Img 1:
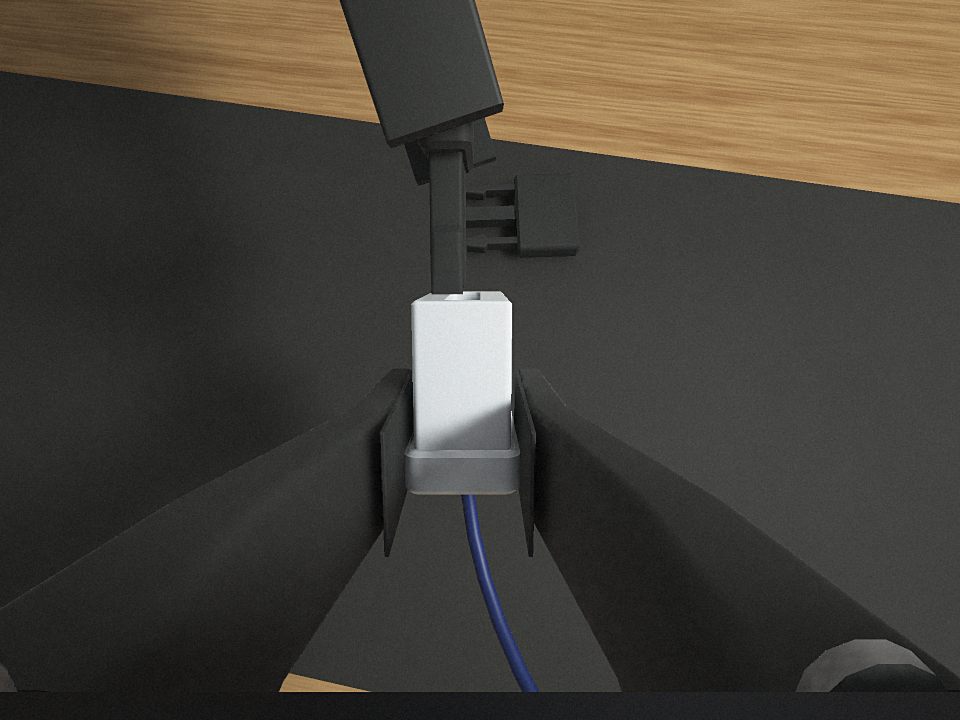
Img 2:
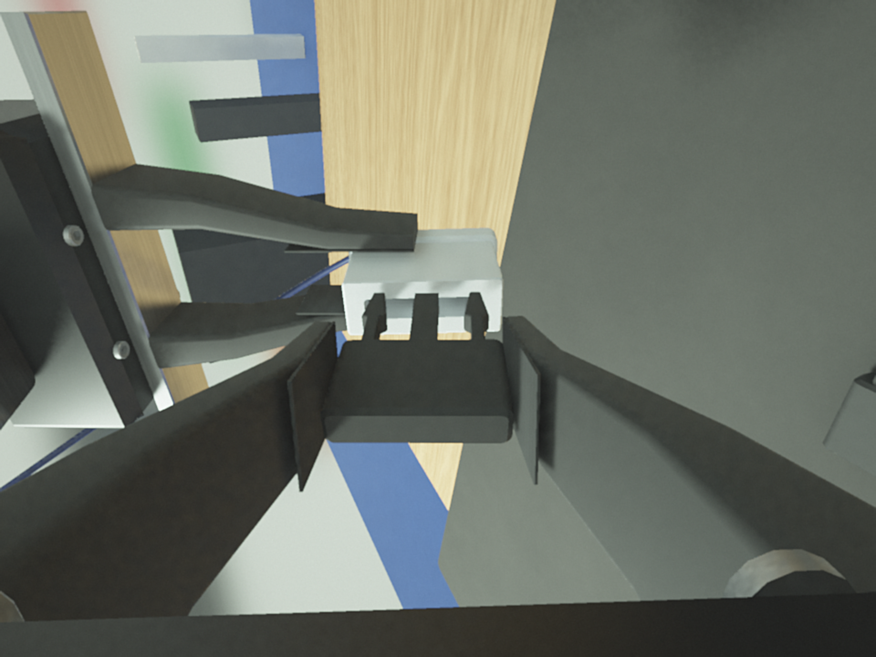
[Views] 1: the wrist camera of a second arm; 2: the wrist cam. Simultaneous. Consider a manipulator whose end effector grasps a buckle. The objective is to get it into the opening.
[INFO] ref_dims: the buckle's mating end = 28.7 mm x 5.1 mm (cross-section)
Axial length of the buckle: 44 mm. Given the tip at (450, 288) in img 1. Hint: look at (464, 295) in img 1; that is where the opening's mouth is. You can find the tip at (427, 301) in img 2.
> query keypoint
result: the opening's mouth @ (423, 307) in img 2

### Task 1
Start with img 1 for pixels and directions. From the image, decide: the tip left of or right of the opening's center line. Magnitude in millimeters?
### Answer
2.5 mm left
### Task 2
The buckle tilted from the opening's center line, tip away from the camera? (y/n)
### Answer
Yes
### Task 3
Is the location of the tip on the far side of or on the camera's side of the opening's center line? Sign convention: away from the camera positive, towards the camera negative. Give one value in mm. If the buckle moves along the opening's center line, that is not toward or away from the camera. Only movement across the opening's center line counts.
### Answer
+1.0
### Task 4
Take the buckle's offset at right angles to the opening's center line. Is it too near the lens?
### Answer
No
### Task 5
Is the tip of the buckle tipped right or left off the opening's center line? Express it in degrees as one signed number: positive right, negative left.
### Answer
0
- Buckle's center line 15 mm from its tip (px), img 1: (450, 203)
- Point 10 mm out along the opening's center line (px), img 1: (464, 239)
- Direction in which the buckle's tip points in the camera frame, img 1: [0.00, 0.98, 0.21]
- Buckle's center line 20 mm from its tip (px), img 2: (423, 348)
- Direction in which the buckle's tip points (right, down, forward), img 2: [0.02, -0.53, 0.85]
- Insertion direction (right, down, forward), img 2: [-0.02, -0.53, 0.85]
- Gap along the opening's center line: 1.3 mm
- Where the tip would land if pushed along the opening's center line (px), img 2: (427, 298)
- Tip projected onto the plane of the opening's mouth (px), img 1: (450, 295)
